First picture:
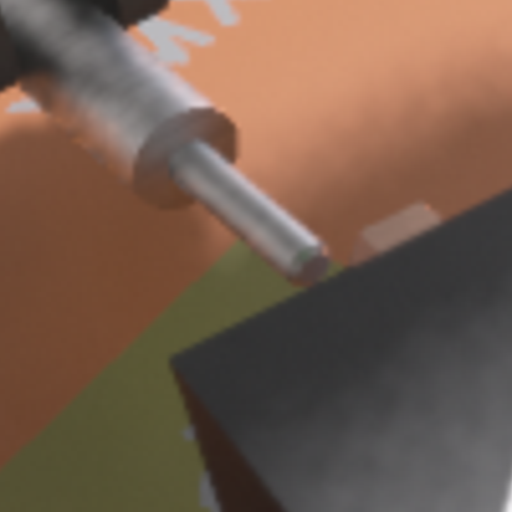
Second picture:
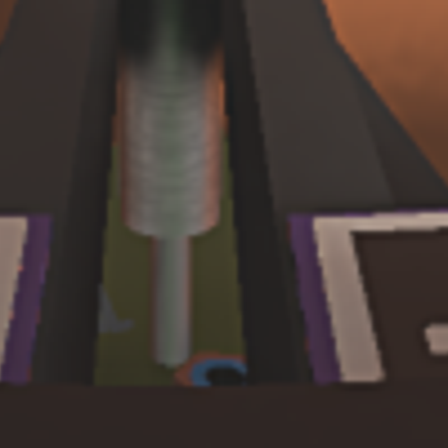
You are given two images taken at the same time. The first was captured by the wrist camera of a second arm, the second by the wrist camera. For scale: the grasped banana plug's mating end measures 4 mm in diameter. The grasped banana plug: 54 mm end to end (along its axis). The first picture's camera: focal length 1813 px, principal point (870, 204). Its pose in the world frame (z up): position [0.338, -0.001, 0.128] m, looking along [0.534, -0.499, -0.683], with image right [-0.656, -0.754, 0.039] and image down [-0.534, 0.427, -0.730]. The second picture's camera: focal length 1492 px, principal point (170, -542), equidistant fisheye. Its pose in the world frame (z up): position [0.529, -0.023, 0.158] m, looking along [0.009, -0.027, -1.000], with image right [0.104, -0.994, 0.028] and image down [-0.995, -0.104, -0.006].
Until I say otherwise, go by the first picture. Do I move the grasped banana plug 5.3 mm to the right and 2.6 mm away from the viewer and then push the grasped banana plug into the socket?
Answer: No. Tilt the grasped banana plug's back end 5° to the right and 2° away from the viewer, pivoting on its tip. Then make that move, and guide it straight in.
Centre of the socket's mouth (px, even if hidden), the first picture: (399, 258)
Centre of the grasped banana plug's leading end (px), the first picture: (314, 269)
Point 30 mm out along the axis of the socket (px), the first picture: (222, 71)
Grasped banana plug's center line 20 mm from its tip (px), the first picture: (173, 147)
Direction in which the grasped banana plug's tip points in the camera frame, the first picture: [0.73, 0.49, -0.47]
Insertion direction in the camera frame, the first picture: [0.66, 0.53, -0.53]
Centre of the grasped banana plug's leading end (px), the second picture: (170, 358)
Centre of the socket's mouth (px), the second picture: (225, 377)
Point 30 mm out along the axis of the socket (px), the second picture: (261, 130)
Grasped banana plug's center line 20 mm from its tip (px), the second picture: (170, 196)
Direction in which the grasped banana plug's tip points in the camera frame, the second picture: [0.00, 1.00, 0.00]
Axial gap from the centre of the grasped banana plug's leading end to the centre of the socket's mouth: 2.5 mm
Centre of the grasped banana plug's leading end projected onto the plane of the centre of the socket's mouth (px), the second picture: (167, 377)
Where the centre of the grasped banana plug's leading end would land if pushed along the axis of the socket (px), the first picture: (330, 287)
